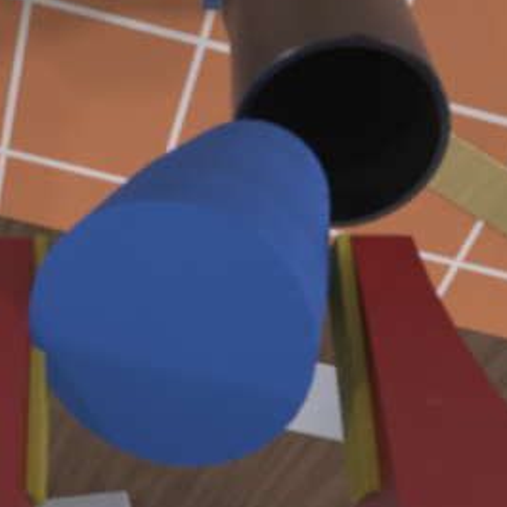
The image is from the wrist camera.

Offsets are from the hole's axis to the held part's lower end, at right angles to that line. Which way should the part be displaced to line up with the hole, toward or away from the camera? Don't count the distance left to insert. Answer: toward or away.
toward

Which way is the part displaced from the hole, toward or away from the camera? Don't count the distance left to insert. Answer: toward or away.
away

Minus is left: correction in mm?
13.4 mm

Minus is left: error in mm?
-13.4 mm

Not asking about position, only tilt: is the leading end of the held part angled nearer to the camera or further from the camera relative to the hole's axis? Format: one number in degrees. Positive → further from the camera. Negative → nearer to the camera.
15

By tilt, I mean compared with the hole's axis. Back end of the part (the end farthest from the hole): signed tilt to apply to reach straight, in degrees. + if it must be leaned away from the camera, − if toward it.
15°

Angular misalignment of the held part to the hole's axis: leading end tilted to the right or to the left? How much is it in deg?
right, 9°

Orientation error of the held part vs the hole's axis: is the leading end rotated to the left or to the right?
right
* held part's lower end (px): [246, 199]
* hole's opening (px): [339, 140]
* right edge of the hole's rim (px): [441, 125]
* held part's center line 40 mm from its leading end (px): [176, 324]
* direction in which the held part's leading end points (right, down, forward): [0.29, -0.41, 0.86]
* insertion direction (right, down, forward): [0.09, -0.62, 0.78]
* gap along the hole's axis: 8.3 mm
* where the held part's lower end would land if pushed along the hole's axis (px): [245, 169]
